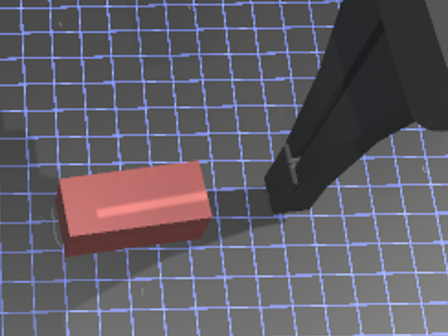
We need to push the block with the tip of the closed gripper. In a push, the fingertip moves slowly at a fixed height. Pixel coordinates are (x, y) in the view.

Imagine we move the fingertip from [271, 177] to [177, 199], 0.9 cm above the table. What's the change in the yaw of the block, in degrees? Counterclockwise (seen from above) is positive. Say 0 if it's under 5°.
0
